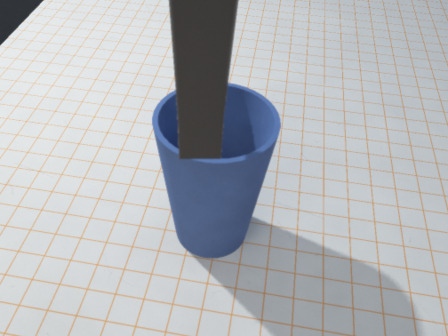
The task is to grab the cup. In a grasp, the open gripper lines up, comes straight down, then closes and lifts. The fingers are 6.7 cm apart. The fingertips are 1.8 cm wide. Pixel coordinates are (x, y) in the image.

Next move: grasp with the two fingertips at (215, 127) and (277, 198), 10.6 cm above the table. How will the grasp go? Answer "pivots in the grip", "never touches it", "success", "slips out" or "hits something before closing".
success
